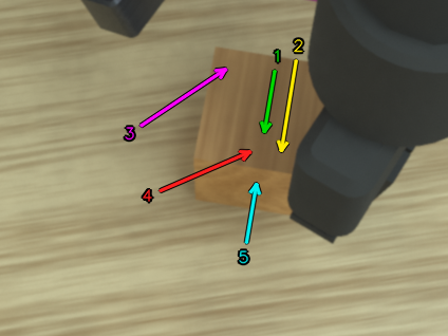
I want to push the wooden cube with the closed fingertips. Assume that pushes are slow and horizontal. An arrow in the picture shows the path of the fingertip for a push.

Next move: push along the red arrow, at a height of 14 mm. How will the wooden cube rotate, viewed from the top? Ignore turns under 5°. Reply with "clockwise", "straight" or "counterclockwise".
counterclockwise
